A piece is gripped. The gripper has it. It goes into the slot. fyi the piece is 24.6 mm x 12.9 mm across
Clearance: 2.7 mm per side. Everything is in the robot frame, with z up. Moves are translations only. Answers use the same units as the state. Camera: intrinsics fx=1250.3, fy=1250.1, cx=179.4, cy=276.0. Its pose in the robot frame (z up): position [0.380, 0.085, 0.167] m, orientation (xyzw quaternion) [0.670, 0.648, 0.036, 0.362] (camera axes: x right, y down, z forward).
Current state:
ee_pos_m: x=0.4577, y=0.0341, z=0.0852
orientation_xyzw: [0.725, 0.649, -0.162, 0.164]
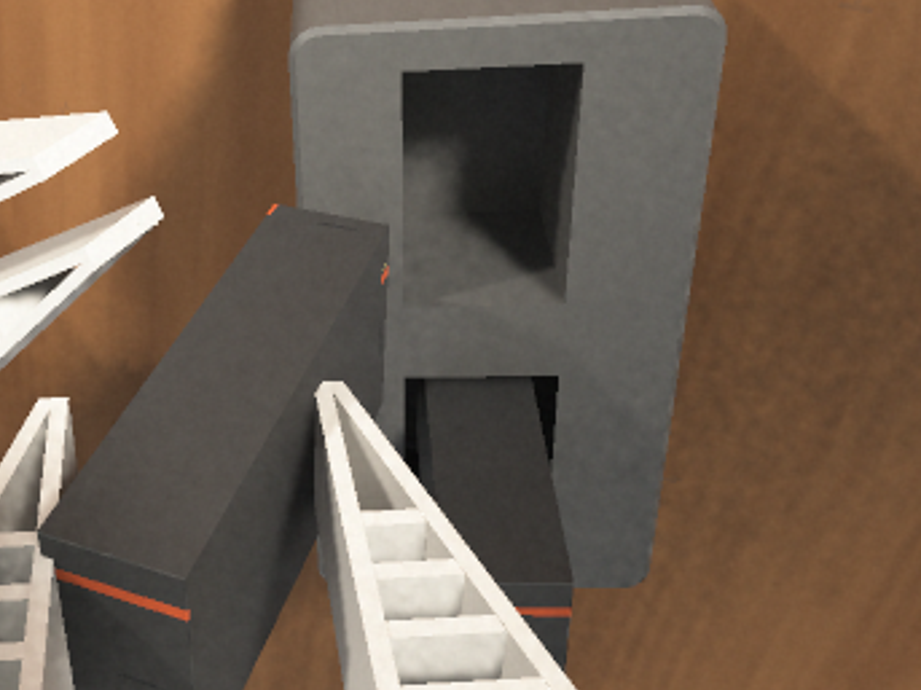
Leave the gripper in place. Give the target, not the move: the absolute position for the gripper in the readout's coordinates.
x=0.4577, y=0.0341, z=0.0852
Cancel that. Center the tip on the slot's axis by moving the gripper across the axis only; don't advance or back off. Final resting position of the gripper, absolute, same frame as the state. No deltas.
x=0.4484, y=0.0512, z=0.0795
